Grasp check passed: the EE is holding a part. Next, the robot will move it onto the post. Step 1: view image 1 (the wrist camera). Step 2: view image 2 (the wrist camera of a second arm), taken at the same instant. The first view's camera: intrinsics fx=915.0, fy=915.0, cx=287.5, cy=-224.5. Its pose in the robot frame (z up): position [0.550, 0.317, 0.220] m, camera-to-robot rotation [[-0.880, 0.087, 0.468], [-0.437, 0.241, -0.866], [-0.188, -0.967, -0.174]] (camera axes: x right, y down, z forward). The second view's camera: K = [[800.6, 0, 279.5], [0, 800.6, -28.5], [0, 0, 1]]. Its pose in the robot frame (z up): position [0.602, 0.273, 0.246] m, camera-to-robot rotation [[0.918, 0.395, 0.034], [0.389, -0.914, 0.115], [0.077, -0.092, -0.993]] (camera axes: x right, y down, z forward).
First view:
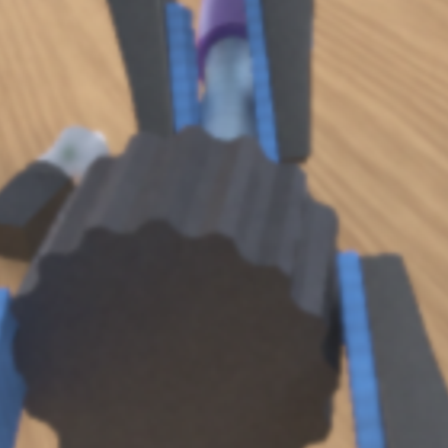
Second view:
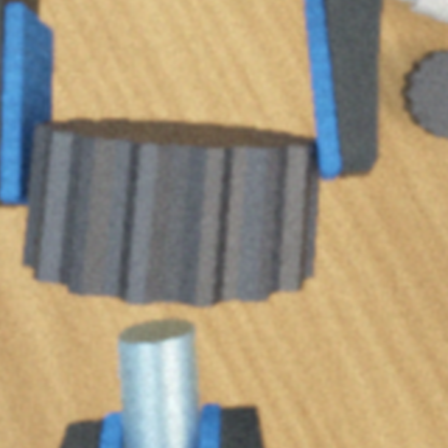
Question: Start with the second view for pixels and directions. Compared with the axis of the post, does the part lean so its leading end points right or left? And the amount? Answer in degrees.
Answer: 9° left
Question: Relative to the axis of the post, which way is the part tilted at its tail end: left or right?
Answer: Right
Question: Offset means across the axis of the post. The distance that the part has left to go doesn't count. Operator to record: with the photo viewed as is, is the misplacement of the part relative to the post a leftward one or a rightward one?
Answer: Rightward
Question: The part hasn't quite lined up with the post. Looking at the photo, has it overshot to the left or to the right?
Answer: It has overshot to the right.
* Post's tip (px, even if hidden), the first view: (224, 209)
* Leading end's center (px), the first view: (202, 256)
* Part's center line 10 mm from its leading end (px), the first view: (179, 333)
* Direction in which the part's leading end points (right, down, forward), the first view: [0.13, -0.22, 0.97]
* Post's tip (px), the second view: (156, 330)
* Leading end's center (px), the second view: (171, 263)
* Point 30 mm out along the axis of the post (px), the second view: (138, 46)
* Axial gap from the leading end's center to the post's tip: 6.7 mm
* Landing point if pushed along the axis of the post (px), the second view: (175, 328)
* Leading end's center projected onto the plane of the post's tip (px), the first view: (206, 213)
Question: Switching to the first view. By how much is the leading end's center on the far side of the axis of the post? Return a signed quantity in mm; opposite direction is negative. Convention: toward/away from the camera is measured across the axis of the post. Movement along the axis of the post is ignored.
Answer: +0.6
